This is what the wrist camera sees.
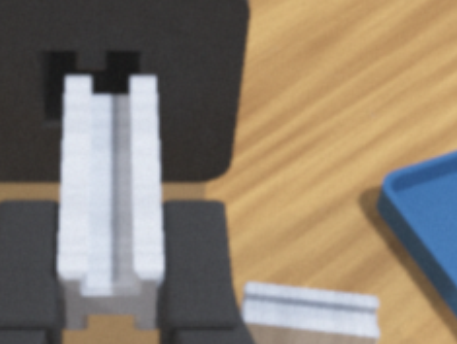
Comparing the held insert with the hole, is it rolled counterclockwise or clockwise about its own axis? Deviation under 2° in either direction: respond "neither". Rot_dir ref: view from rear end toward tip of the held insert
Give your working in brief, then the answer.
Across its tip, its midline runs from (72, 105) to (148, 105)
Matched to the hole, that would run from (72, 105) to (148, 105)
So it's rolled about 0°
Answer: neither
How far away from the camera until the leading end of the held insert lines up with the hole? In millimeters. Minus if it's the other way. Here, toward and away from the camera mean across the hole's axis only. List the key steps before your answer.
Tip at (110, 105), hole at (91, 90)
Gap along the axis ≈ 2.0 mm
Pushed straight in, it lands at (110, 96)
Its miss has a component of 5.7 px away from the camera
Scale that way ≈ 4.57 px/mm
Offset = 5.7 / 4.57 = 1.2 mm
Answer: -1.2
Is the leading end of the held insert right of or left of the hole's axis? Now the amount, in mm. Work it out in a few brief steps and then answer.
Tip at (110, 105), hole at (91, 90)
Gap along the axis ≈ 2.0 mm
Pushed straight in, it lands at (110, 96)
Its miss has a component of 19.4 px right
Scale that way ≈ 6.34 px/mm
Offset = 19.4 / 6.34 = 3.1 mm
Answer: Right, 3.1 mm
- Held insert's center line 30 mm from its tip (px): (110, 258)
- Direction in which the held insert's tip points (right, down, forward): [0.00, -0.73, 0.68]
